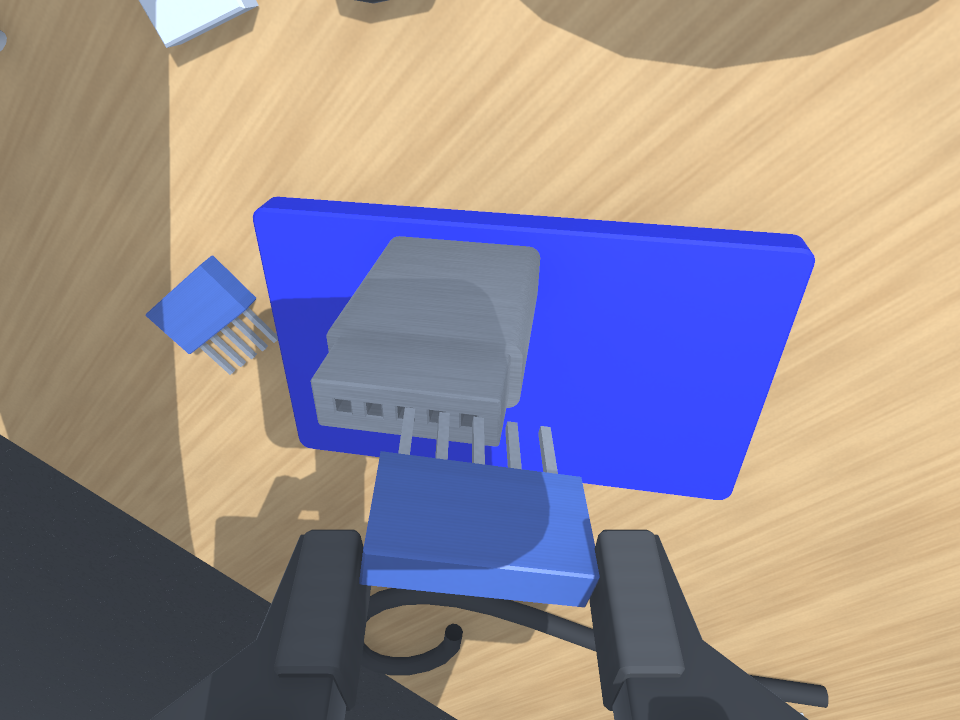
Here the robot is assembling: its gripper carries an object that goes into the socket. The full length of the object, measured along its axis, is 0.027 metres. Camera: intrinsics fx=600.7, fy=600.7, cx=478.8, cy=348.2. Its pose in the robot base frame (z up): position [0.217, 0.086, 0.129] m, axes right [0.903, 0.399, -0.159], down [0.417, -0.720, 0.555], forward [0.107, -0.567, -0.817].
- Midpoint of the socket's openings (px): [404, 414]
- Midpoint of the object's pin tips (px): [477, 421]
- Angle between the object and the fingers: 9°
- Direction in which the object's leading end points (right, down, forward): [-0.01, -0.57, 0.82]
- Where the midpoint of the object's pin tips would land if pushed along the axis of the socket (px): [480, 409]

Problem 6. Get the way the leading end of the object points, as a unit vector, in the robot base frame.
[-0.16, -0.06, -0.99]

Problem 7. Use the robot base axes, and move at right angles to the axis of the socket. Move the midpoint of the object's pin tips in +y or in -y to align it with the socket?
-y

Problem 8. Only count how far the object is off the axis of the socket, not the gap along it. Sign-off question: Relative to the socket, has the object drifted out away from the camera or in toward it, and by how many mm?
In toward the camera, 5.7 mm

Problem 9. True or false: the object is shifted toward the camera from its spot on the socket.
True

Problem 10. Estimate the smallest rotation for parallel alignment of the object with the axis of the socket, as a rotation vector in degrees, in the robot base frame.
[4, -9, 0]

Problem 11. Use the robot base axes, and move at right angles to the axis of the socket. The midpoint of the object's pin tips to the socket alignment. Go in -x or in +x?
-x

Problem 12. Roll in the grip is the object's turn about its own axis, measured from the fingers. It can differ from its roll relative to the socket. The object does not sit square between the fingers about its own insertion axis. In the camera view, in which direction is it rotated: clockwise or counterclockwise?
Clockwise

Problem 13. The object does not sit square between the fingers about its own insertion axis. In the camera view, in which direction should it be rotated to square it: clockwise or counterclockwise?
Counterclockwise

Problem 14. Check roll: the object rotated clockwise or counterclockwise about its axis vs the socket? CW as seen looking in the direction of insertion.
Clockwise

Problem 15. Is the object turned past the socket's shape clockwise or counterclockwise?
clockwise
